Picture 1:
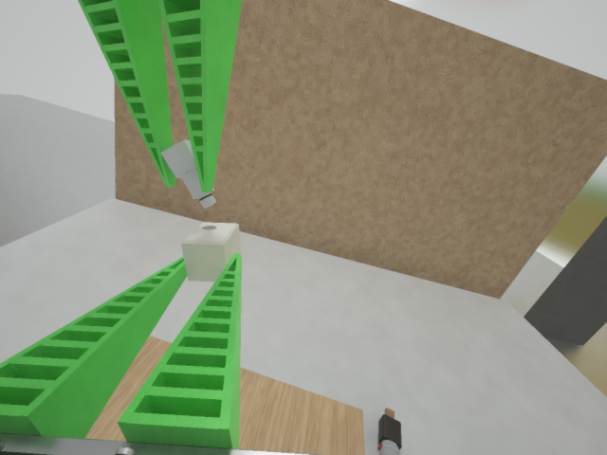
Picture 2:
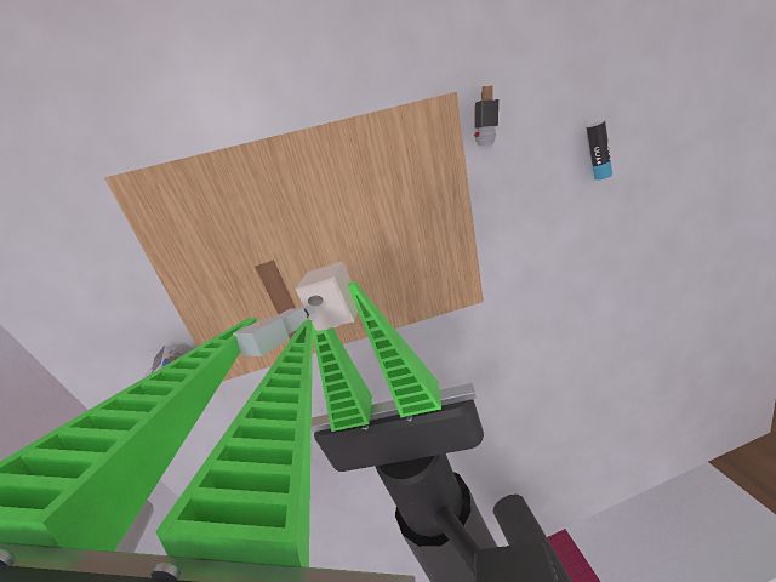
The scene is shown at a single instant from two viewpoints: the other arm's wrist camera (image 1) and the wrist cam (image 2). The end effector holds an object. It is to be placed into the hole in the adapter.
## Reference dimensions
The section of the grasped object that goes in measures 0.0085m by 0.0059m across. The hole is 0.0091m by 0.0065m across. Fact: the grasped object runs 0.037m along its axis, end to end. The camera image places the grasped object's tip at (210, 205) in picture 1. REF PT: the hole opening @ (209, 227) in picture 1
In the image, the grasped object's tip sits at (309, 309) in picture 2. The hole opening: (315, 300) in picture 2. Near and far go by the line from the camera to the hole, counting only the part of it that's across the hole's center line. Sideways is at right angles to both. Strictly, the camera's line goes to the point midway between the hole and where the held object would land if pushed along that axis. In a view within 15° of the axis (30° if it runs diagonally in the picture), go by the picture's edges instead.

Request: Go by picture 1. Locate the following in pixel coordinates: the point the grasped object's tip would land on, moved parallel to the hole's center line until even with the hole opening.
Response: (212, 226)
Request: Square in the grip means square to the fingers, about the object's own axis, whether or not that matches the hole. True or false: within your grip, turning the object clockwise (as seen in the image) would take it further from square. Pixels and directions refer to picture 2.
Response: False
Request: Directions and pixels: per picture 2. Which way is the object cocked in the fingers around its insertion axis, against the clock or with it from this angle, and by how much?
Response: Against the clock, 20.6°
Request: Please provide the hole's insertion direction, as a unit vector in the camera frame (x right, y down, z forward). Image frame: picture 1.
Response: [-0.02, 0.92, 0.39]
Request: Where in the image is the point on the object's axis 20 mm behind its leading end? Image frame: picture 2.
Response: (278, 326)
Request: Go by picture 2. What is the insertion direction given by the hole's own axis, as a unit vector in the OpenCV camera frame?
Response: [0.06, -0.44, 0.90]
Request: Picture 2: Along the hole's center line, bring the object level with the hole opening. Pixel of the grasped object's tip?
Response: (316, 297)
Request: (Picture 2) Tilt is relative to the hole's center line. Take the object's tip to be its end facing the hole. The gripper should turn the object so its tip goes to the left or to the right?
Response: So the tip goes to the left.
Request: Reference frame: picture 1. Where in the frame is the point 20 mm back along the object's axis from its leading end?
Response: (193, 174)
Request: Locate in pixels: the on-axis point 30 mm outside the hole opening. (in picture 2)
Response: (299, 330)
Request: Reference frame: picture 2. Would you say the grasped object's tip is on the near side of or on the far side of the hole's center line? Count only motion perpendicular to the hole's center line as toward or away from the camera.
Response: Near side
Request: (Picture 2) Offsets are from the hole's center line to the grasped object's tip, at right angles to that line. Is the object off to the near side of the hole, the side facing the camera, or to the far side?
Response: near
